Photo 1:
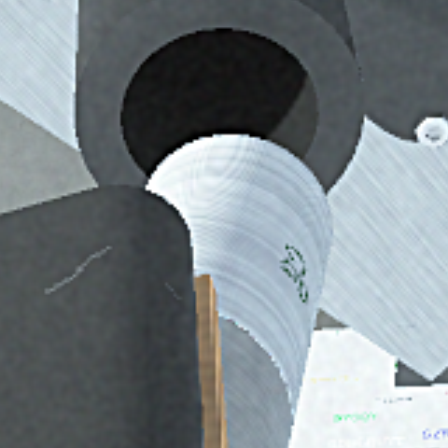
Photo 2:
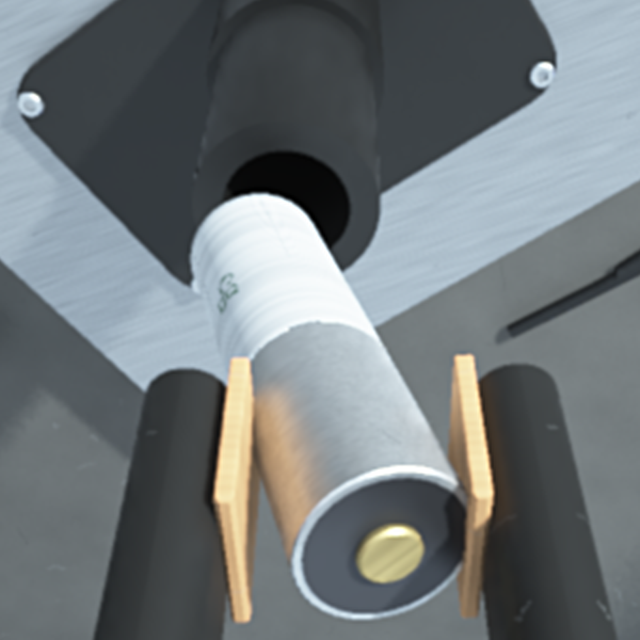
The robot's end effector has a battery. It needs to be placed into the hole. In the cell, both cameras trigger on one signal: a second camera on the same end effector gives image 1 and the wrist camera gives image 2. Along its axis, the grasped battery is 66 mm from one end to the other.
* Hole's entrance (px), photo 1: (219, 118)
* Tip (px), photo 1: (235, 227)
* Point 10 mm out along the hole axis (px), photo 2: (284, 244)
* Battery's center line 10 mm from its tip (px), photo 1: (220, 269)
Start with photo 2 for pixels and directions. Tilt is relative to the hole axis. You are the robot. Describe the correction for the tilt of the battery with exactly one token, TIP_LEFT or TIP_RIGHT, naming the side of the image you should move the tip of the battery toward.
TIP_RIGHT
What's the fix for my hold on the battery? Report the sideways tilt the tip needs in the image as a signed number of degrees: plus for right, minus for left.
14°
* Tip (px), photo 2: (255, 255)
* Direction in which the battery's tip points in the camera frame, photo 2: [-0.28, -0.55, 0.79]
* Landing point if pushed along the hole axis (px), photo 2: (260, 207)
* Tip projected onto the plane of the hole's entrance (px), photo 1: (228, 152)
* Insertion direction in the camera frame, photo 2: [-0.03, -0.67, 0.74]
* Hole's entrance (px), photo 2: (286, 208)
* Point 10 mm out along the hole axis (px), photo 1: (224, 174)
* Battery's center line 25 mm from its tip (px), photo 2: (293, 340)
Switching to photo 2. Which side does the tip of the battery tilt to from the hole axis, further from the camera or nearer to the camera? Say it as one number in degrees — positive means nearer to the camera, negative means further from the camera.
-9
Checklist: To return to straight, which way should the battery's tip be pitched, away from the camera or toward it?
The tip should be pitched 9° toward the camera.
